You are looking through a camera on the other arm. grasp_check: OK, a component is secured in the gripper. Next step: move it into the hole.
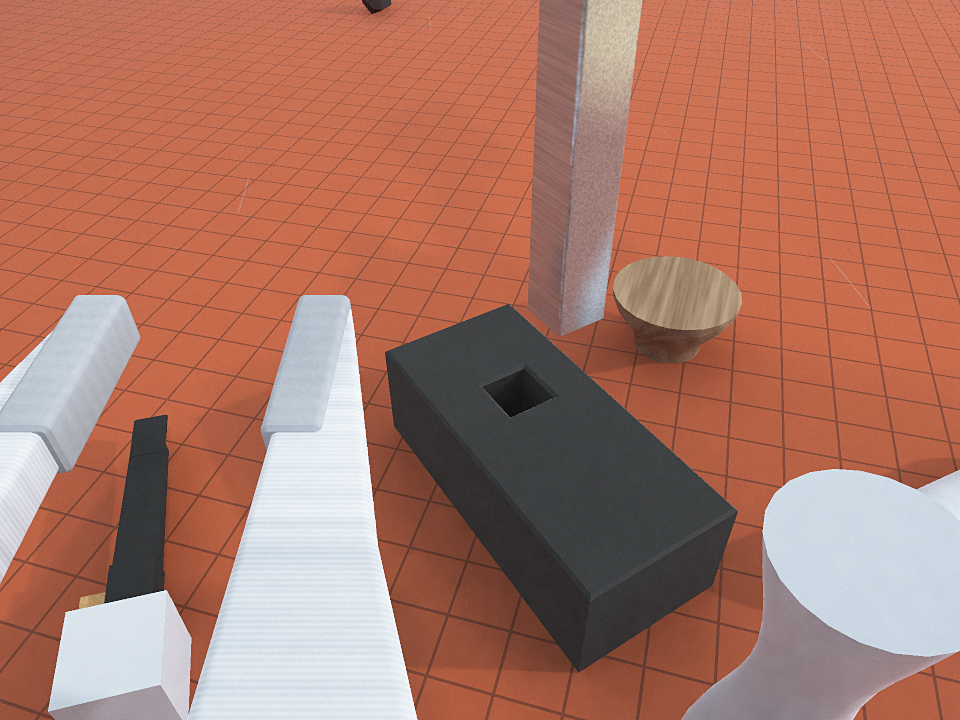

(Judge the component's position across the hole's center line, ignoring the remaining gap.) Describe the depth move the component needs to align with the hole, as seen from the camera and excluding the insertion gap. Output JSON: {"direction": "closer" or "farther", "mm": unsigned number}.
{"direction": "farther", "mm": 10.1}

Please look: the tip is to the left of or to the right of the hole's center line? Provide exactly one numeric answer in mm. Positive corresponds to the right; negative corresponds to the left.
8.3

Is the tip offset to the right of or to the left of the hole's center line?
right
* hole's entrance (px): (517, 389)
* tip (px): (565, 312)
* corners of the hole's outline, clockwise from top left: (482, 384), (524, 366), (553, 395), (510, 415)
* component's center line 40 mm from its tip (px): (583, 87)
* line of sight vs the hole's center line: 47 deg

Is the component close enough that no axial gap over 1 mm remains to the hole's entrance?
no
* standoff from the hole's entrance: 28.9 mm
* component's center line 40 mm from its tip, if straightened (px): (583, 87)
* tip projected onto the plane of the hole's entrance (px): (555, 426)
